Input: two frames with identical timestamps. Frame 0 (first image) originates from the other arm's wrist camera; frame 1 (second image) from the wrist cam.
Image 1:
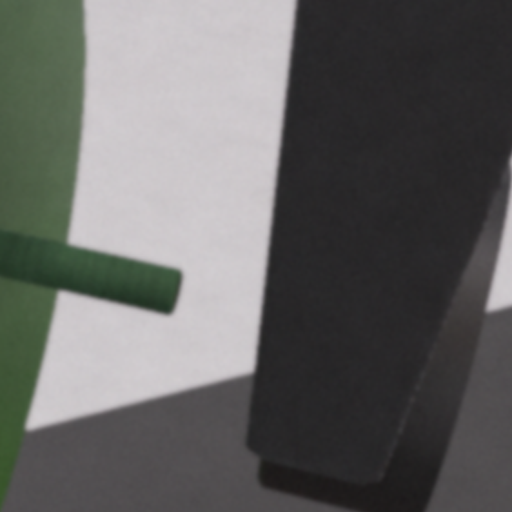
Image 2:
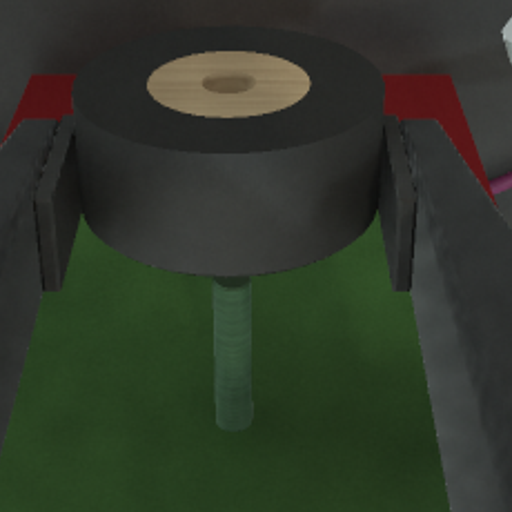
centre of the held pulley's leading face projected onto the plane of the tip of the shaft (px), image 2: (231, 283)
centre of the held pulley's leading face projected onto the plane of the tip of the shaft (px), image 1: (179, 283)
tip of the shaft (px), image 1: (177, 293)
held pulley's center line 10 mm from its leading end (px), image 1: (385, 330)
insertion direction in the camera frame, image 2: [0.00, 0.88, 0.48]
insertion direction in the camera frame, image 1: [-0.94, -0.24, 0.26]
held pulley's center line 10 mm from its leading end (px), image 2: (229, 138)
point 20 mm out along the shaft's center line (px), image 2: (230, 164)
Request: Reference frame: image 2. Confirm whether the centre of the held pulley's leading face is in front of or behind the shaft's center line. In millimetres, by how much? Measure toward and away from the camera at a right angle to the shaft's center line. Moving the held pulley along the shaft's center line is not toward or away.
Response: 1.4 mm in front
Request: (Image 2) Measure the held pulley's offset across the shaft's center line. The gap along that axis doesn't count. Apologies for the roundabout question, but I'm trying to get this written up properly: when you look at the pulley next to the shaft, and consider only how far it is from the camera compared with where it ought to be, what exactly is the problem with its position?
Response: It's too close to the camera
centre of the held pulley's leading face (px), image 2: (230, 198)
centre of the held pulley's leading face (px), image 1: (300, 311)
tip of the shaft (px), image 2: (231, 278)
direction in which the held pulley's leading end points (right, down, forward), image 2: [0.00, 0.88, 0.48]
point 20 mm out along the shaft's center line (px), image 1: (340, 330)
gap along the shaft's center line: 14.9 mm
